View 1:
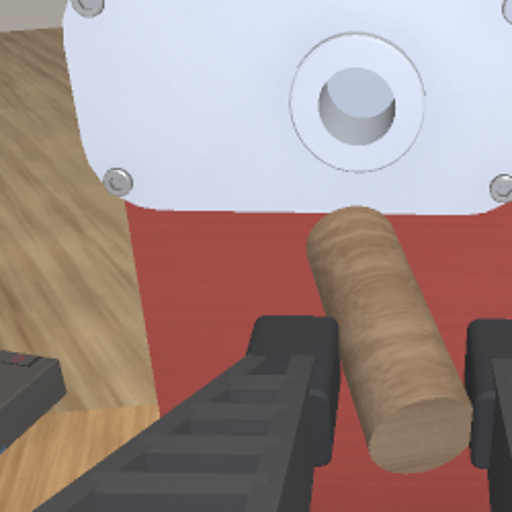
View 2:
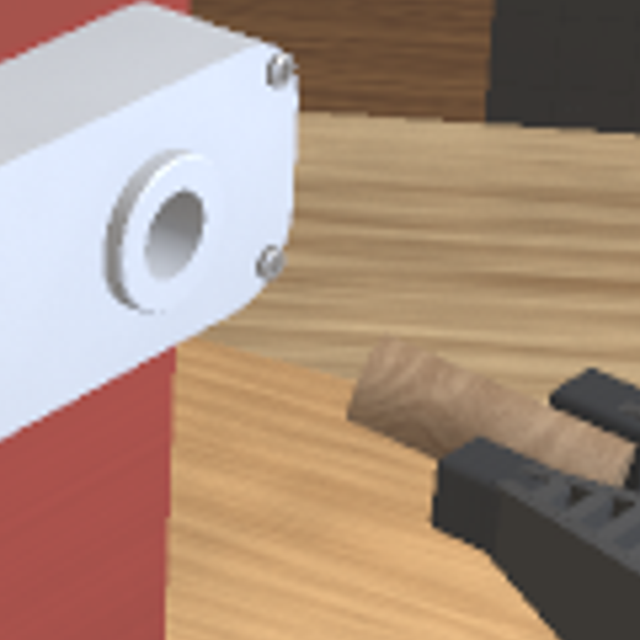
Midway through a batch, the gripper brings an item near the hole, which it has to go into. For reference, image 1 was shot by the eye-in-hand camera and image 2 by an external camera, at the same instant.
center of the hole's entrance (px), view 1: x=357, y=107
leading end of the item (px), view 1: x=350, y=244
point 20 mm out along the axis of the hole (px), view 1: x=349, y=142
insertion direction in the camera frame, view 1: [0.00, -0.52, 0.85]
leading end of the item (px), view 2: x=367, y=377
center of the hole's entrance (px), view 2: x=174, y=235
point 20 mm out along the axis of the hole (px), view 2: x=288, y=279
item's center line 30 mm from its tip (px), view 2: x=567, y=466
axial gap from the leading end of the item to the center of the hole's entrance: 33.7 mm
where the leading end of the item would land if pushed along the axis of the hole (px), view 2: x=175, y=301
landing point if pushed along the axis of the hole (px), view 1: x=361, y=168

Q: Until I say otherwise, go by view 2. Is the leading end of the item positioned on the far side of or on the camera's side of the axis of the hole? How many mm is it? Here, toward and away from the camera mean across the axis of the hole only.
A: far side, 6.3 mm

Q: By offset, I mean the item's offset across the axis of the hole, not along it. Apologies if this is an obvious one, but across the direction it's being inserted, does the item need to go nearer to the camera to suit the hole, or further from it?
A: nearer

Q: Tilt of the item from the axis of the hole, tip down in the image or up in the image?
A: up

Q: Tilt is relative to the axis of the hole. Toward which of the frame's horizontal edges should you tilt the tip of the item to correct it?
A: Toward the bottom edge

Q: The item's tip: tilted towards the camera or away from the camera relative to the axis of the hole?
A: towards

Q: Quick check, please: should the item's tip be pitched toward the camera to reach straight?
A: No

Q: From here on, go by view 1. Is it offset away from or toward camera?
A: Away

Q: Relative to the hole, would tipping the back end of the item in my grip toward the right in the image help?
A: No
